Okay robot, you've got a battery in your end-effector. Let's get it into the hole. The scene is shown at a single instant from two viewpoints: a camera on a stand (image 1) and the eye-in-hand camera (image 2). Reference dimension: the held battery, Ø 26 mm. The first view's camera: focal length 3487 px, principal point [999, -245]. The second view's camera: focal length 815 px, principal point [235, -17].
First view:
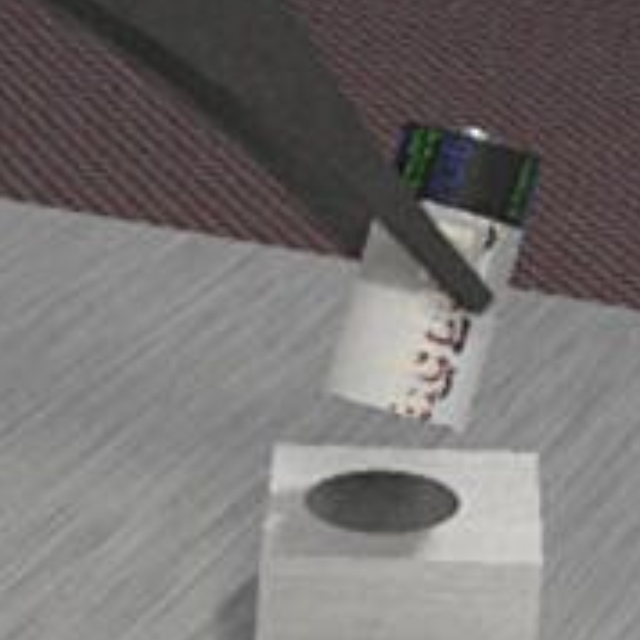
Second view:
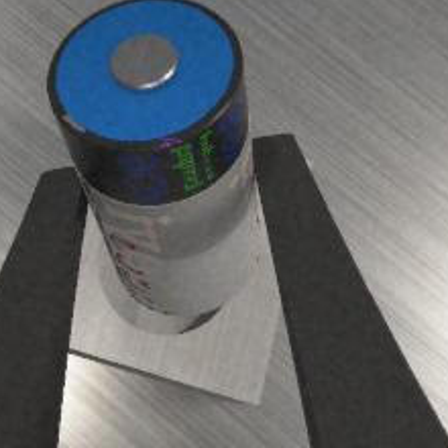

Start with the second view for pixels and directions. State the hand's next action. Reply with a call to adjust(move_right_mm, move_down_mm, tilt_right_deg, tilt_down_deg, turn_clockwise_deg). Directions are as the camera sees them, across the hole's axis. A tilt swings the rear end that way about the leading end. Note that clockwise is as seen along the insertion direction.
adjust(-0.5, 0.5, 17, 18, 0)
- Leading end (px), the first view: [392, 412]
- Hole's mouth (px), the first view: [382, 501]
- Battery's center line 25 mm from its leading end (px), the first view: [433, 275]
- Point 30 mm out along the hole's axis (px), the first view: [393, 342]
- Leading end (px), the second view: [187, 243]
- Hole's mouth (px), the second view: [168, 258]
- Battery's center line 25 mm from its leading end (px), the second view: [169, 167]
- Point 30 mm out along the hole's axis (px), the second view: [198, 234]
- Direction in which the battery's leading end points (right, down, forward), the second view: [0.07, 0.70, 0.71]
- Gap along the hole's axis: 16.9 mm
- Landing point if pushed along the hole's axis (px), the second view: [171, 255]
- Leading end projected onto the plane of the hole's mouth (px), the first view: [385, 502]
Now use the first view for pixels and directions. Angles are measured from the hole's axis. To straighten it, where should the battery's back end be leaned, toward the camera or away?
It should be leaned toward the camera.
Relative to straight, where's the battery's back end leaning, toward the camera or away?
It's leaning away from the camera.
